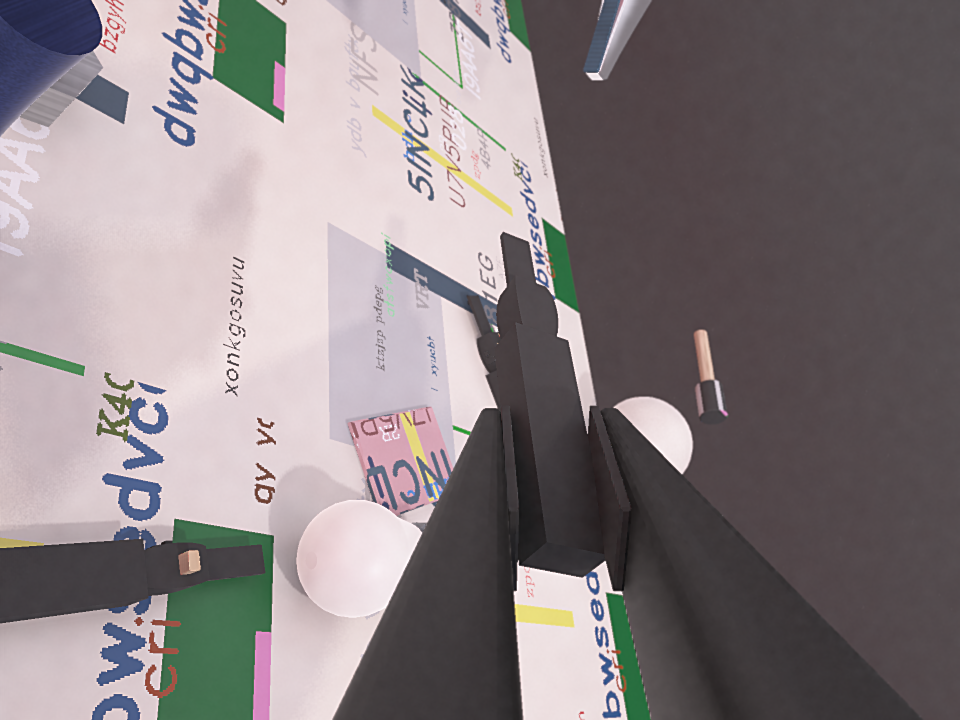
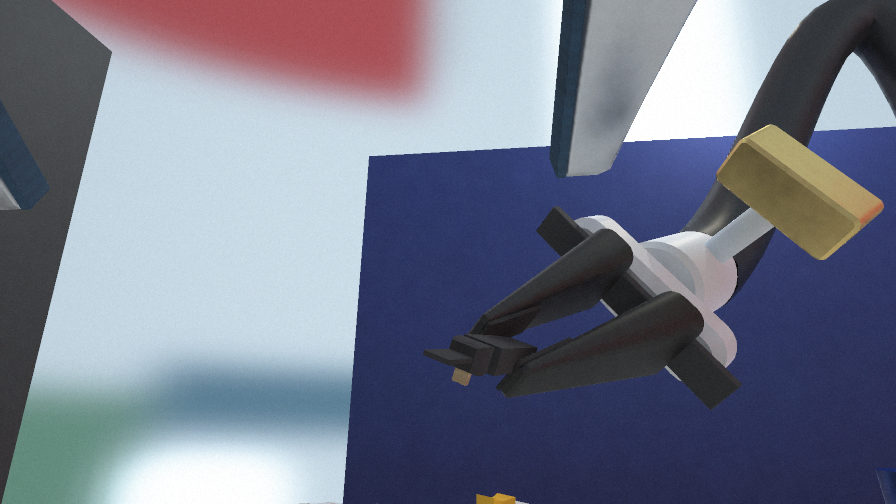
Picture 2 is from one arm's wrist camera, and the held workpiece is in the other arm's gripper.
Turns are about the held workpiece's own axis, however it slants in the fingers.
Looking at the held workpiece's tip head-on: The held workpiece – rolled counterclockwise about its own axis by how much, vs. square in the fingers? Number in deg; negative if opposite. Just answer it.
29
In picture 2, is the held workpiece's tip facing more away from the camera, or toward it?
Toward
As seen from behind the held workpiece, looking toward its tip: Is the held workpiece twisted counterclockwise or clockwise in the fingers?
Clockwise
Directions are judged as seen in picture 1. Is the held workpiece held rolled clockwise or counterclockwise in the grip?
Clockwise
